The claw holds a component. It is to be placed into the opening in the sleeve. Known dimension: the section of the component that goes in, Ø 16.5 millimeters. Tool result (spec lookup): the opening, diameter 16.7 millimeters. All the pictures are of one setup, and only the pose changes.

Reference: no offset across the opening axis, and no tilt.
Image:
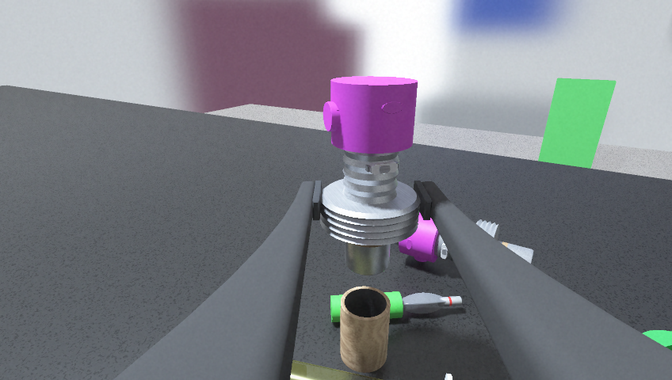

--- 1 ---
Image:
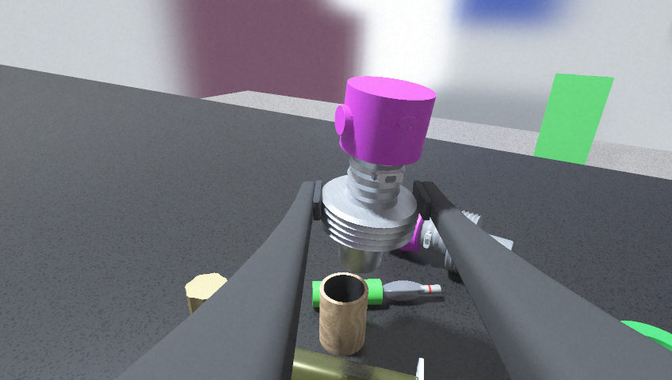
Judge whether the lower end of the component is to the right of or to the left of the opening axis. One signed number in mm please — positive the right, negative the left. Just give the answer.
5
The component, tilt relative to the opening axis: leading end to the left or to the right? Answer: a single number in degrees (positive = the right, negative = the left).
-5
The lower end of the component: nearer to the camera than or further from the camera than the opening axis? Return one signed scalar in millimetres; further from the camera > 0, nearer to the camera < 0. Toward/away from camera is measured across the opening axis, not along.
-1

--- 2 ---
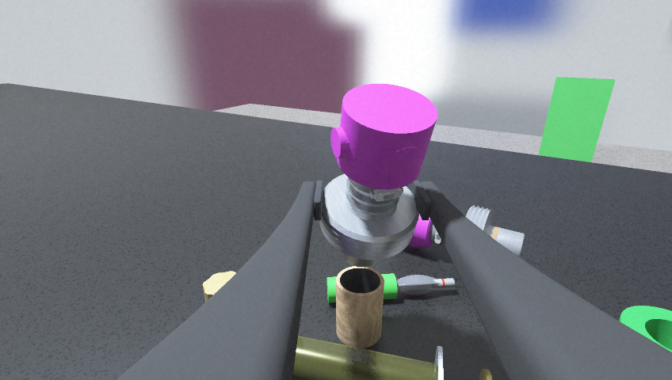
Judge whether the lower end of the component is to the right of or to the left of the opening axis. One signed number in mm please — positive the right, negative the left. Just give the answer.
0
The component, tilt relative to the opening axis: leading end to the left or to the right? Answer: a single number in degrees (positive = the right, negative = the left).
-6
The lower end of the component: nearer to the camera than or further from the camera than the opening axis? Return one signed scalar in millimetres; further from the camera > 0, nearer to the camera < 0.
2
